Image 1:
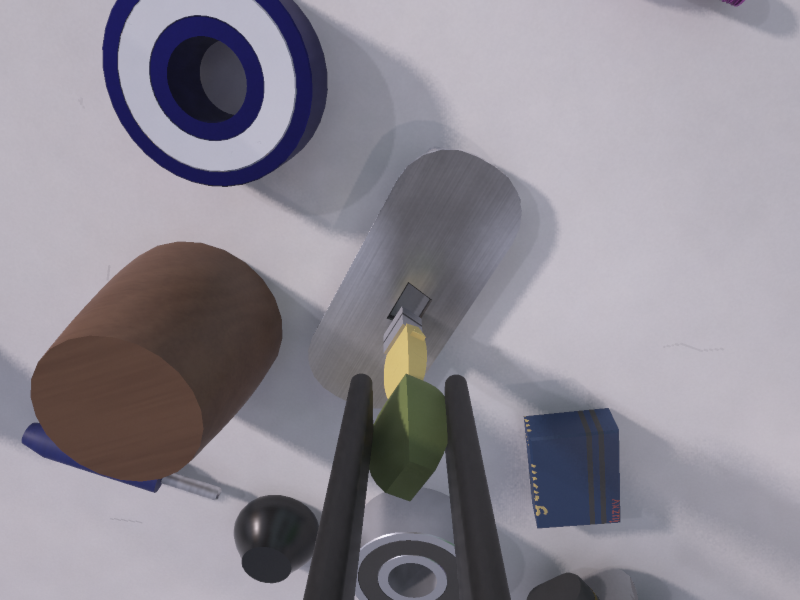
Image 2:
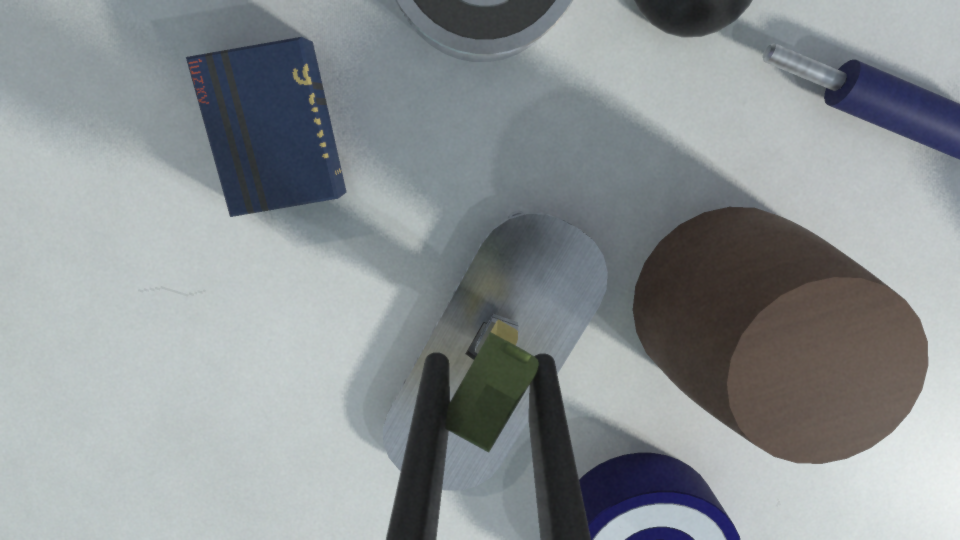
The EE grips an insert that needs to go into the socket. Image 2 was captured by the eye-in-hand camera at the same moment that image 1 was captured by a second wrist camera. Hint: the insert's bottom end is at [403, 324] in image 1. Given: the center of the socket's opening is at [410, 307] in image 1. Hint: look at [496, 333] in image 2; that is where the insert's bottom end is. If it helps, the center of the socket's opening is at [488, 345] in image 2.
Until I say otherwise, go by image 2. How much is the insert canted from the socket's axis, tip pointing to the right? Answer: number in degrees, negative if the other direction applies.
+3.9

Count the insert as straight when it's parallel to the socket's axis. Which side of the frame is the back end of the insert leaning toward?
Left

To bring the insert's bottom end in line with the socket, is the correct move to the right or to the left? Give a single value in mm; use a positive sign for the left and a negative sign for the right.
+2.1

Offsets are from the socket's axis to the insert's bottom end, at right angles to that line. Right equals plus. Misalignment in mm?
2.1 mm

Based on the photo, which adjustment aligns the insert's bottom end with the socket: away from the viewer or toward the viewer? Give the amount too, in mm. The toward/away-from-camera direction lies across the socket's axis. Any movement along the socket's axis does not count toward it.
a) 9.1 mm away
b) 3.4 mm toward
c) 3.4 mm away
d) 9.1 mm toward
c

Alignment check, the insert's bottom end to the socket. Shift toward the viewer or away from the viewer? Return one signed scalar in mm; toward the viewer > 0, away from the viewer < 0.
-3.4

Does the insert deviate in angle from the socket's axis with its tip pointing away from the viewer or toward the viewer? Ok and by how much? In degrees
Away, 7.1 degrees

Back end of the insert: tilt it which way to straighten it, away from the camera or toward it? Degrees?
Away from the camera, 7.1°
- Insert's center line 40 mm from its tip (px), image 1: [408, 440]
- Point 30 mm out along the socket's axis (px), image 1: [403, 369]
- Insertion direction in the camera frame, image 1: [0.07, -0.40, 0.91]
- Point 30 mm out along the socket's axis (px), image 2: [495, 405]
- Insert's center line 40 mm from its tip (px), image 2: [489, 393]
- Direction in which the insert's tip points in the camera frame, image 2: [0.05, -0.14, 0.99]
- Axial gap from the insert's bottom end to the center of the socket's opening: 2.2 mm
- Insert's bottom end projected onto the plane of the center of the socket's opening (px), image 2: [495, 330]
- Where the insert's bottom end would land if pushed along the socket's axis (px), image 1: [403, 320]
